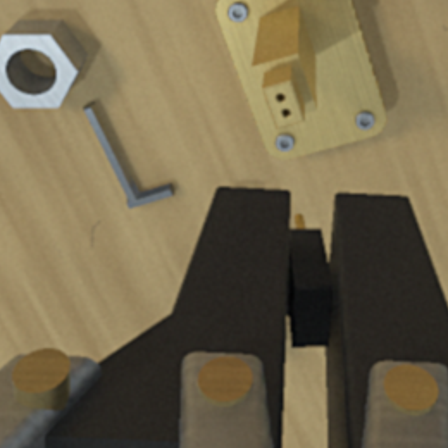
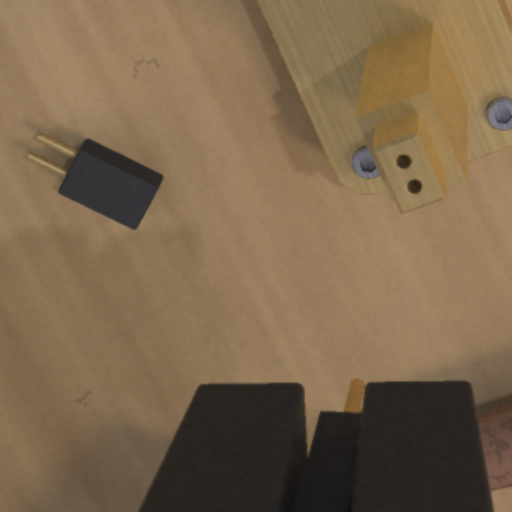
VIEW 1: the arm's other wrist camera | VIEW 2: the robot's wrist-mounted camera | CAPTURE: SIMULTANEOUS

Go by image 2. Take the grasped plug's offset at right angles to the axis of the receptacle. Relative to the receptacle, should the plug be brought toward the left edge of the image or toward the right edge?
It should be brought toward the right edge.
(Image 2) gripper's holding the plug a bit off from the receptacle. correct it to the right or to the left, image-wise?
to the right
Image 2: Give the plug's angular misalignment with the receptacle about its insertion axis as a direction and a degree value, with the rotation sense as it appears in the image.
clockwise 20.5 deg
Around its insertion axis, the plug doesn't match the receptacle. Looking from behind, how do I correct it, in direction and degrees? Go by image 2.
Counter-clockwise by 20.5°
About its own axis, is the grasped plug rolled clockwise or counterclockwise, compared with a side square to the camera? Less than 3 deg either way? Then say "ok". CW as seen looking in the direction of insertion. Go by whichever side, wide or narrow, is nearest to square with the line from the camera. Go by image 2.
Counterclockwise
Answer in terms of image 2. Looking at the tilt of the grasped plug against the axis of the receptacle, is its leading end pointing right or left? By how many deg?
Right, 4.3 deg
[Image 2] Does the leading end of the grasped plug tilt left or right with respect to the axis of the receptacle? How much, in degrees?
Right, 4.3 deg
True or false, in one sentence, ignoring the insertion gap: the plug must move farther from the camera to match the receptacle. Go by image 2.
False, it must not move farther from the camera.
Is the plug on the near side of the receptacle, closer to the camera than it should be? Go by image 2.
No
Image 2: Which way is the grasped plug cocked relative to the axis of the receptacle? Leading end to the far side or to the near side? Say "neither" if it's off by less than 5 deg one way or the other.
Near side
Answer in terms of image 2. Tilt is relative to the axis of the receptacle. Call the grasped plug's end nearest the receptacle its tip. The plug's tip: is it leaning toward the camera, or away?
toward
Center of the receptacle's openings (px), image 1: (283, 105)
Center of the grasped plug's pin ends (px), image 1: (298, 229)
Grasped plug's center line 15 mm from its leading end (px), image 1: (309, 295)
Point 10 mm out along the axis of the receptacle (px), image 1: (281, 132)
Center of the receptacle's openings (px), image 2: (409, 175)
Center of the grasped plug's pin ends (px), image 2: (358, 399)
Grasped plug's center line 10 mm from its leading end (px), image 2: (341, 473)
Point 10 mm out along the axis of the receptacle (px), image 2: (405, 211)
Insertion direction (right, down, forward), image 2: [0.00, -0.28, 0.96]
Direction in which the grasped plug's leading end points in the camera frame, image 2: [0.09, -0.40, 0.91]
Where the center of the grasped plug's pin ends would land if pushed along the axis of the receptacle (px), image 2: (382, 204)
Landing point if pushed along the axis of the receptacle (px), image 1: (301, 88)
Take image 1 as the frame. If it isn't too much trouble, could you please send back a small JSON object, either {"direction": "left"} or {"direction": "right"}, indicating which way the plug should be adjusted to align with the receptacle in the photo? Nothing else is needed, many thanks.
{"direction": "left"}
